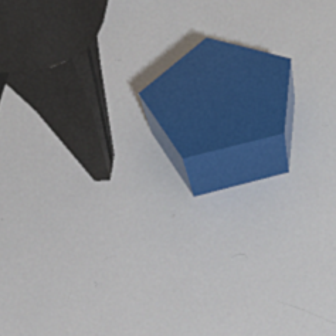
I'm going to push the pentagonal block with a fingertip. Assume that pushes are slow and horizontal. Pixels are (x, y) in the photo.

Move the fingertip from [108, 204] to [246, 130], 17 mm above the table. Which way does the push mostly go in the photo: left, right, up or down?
right

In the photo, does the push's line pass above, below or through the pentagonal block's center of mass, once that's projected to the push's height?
Below it

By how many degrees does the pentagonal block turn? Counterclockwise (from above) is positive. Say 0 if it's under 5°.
34
